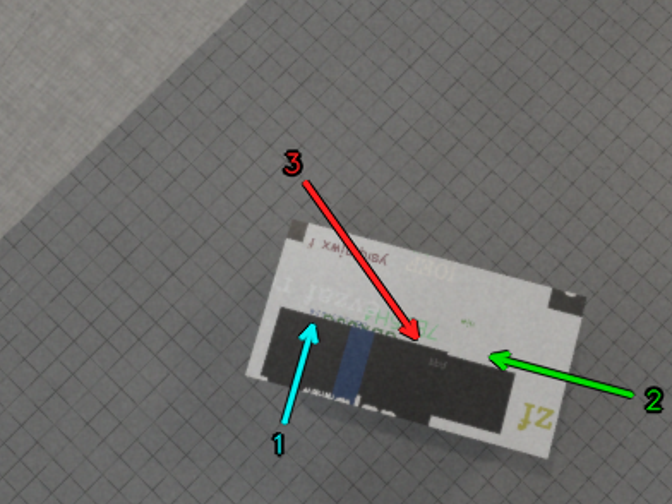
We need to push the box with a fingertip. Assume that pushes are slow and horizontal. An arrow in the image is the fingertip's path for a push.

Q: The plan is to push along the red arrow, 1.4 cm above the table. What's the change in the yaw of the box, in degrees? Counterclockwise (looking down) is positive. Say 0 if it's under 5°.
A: 20
